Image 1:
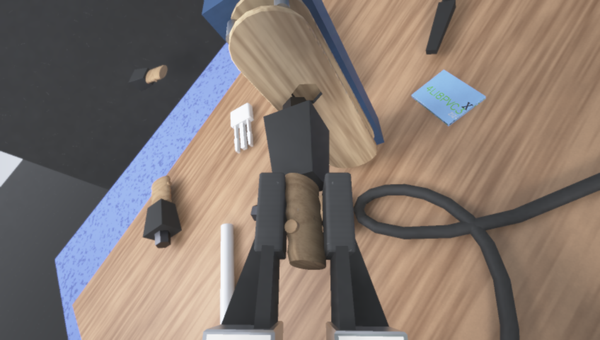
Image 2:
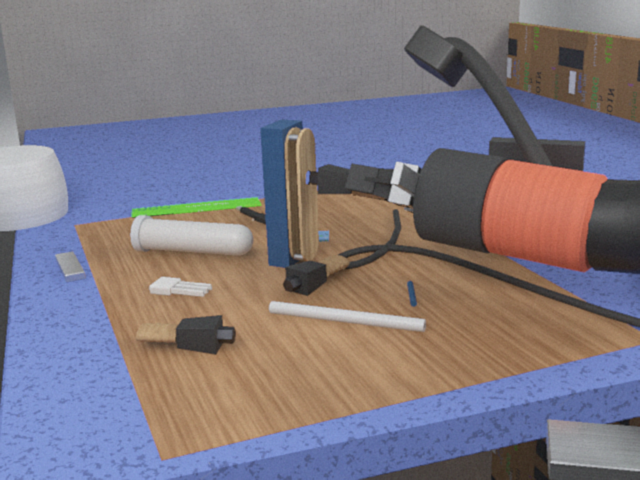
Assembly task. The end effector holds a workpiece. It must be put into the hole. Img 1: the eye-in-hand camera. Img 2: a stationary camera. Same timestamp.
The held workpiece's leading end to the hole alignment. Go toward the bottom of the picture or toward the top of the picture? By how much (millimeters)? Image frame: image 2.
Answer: 0.1 mm down
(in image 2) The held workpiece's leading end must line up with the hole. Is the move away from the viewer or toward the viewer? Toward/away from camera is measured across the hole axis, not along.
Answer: away
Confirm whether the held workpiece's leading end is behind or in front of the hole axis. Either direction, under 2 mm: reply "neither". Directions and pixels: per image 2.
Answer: in front
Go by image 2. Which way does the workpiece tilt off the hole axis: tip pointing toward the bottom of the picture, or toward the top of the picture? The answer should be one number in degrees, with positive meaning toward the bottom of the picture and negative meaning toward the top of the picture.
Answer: -1
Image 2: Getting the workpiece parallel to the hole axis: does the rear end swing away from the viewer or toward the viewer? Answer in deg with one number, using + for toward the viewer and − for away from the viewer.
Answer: 0
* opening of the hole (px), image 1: (306, 94)
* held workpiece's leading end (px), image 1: (296, 104)
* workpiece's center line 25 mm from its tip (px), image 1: (300, 156)
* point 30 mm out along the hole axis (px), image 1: (313, 154)
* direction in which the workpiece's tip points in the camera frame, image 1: [-0.06, -0.88, 0.48]
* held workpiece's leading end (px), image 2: (311, 177)
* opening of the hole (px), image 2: (308, 177)
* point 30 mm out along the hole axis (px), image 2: (343, 180)
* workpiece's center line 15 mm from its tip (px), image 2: (328, 179)
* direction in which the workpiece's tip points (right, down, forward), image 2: [-0.90, -0.13, 0.41]
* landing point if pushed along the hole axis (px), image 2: (306, 177)
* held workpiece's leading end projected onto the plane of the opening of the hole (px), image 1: (295, 96)
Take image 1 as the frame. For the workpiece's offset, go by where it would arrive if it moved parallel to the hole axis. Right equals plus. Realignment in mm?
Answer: 4.7 mm
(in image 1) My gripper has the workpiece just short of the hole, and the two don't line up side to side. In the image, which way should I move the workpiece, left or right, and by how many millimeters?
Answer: Right, 4.7 mm
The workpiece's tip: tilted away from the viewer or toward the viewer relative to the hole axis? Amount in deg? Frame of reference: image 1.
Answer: 1° toward
